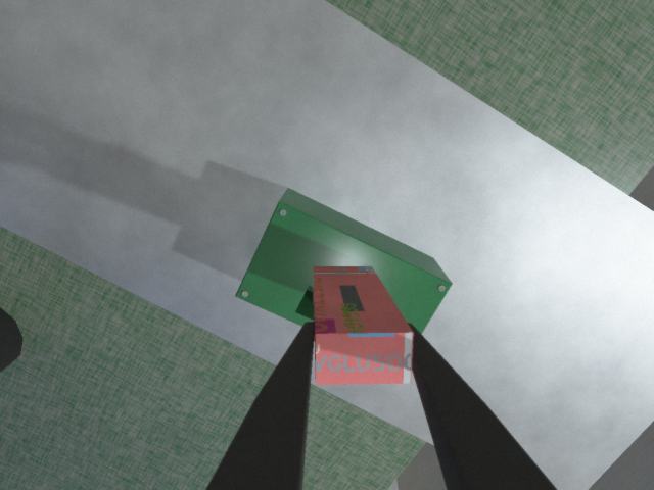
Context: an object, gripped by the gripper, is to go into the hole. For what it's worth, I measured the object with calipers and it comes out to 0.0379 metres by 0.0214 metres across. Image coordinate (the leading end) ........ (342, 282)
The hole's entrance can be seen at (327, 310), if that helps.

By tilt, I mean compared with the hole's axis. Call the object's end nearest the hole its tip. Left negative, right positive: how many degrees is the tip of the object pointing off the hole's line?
-3°
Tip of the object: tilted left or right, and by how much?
Left by 3°
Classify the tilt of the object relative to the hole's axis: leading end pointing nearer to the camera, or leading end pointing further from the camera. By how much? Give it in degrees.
further, 6°
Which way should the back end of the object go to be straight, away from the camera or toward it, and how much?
Away from the camera, 6 degrees.
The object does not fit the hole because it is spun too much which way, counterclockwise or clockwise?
counterclockwise
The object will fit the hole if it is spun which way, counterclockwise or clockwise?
clockwise
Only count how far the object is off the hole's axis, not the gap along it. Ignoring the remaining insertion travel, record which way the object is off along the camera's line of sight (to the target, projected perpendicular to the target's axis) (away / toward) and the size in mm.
Toward, 21.4 mm
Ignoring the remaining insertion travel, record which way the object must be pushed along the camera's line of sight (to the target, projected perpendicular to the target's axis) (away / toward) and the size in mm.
Away, 21.4 mm
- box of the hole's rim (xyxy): [295, 285, 360, 334]
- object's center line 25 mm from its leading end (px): (345, 293)
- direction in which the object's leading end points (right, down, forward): [-0.04, -0.18, 0.98]
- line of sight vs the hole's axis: 25°
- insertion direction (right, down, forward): [0.01, -0.28, 0.96]
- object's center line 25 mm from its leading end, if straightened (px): (343, 297)
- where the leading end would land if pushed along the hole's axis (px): (342, 280)
